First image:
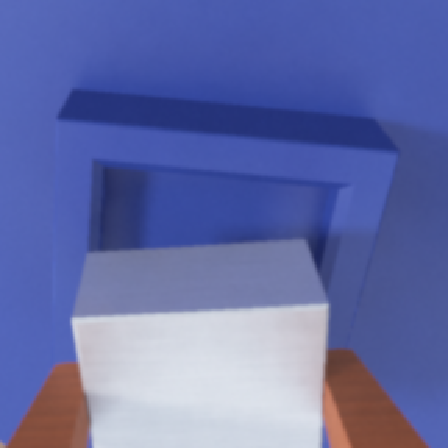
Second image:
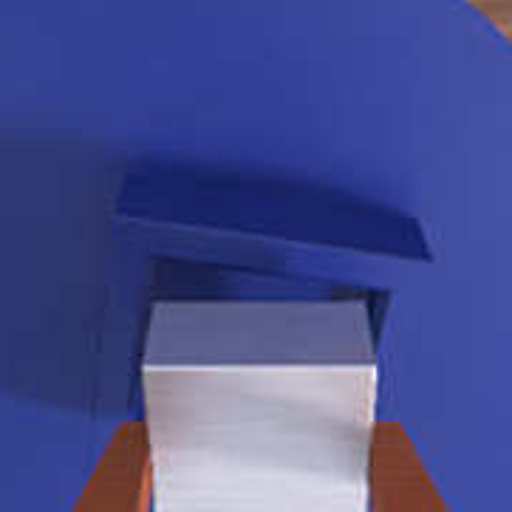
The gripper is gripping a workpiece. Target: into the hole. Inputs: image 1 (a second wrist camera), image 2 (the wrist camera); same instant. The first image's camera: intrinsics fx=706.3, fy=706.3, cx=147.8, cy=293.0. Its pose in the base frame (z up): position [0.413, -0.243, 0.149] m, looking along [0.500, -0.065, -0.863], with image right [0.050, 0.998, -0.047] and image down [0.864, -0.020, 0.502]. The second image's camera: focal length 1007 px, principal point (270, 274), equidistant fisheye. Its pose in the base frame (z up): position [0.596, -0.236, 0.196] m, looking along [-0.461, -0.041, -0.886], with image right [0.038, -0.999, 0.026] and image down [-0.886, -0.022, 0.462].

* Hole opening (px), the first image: (206, 285)
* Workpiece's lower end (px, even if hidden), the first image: (200, 335)
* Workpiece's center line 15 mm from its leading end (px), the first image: (203, 383)
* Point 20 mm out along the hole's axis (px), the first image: (209, 341)
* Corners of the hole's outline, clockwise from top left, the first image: (102, 170), (341, 193), (295, 383), (91, 364)
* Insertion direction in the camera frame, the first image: [0.05, -0.50, 0.86]
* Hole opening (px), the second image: (250, 375)
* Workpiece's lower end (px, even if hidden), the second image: (259, 388)
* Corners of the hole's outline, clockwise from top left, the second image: (154, 264), (380, 296), (334, 472), (131, 446)
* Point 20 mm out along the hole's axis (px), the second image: (251, 434)
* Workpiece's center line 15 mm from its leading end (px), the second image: (259, 435)
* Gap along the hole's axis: 11.2 mm
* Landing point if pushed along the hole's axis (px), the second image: (258, 357)
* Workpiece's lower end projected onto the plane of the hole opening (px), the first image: (199, 304)

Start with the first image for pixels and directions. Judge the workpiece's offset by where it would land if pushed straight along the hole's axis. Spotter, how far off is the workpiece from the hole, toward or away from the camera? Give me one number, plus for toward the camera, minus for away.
-4.4 mm

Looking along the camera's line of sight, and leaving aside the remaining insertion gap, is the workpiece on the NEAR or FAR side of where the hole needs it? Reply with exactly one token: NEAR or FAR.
FAR

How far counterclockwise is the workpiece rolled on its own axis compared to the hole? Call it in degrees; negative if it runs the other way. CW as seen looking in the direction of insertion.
9.8

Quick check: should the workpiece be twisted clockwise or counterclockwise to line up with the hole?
clockwise

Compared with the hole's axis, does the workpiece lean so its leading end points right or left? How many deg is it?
0.9° left
